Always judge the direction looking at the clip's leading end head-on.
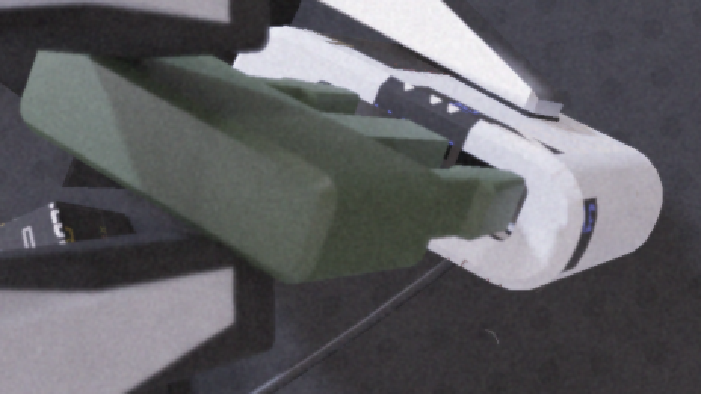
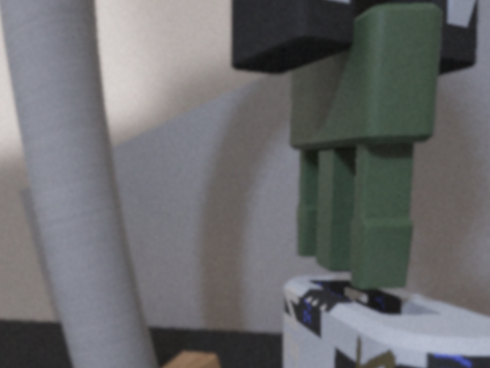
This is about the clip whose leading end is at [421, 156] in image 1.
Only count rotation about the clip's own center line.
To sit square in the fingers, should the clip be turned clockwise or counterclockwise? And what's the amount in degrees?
Clockwise, 24 degrees
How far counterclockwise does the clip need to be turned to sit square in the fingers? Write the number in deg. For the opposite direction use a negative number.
-24
